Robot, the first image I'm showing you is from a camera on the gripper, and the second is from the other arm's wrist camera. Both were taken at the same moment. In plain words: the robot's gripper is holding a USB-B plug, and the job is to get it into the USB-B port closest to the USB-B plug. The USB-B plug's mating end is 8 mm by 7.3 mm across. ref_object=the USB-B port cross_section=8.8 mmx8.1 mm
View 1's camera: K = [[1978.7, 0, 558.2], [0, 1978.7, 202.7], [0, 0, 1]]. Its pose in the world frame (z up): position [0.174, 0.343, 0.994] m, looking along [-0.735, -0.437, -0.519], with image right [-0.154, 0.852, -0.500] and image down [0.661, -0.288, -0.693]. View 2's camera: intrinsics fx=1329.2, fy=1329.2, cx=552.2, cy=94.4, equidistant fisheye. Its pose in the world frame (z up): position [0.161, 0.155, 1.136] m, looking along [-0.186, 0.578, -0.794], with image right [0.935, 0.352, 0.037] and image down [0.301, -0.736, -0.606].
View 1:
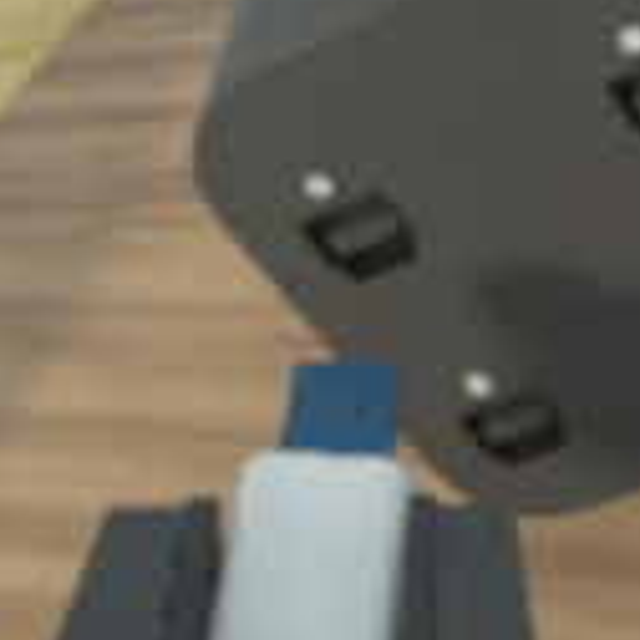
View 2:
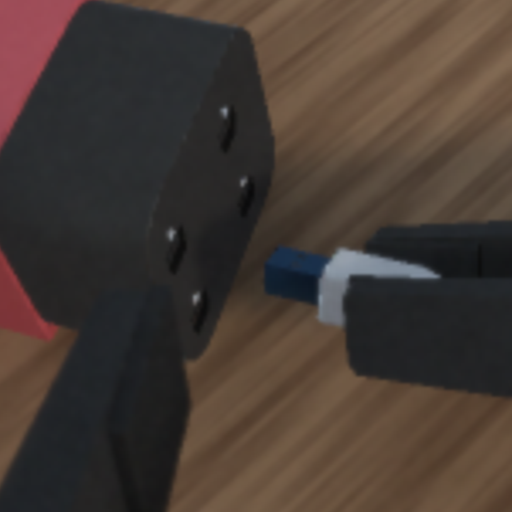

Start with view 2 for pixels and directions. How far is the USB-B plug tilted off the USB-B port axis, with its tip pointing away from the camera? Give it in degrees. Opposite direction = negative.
-1

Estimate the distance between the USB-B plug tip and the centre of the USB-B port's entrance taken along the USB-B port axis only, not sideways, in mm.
20 mm

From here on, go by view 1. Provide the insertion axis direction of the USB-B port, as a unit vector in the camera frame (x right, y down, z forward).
[0.03, -0.61, 0.79]

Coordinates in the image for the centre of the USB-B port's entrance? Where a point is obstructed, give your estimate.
[363, 239]

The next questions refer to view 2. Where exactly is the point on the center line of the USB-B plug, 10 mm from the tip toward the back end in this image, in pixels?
[318, 282]

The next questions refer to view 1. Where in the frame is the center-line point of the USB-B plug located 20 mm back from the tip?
[318, 592]

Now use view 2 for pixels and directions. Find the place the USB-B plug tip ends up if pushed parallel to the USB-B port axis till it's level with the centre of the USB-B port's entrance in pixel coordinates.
[178, 248]

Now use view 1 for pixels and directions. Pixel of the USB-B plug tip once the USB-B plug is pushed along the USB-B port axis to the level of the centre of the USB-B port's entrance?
[374, 237]

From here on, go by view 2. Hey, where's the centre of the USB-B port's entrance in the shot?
[176, 251]

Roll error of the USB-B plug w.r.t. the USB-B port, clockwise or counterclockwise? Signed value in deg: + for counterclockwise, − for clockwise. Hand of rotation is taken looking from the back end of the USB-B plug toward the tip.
-32

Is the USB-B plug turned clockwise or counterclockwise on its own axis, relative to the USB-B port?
clockwise

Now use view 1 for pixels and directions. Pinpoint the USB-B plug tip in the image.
[348, 394]

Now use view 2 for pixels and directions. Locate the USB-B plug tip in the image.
[270, 270]

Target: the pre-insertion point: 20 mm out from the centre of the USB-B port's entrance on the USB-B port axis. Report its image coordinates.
[270, 274]

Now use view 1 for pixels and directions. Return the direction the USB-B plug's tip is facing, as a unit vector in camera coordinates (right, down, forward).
[0.02, -0.62, 0.78]

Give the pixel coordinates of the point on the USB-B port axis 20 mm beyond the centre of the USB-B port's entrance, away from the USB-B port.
[336, 400]
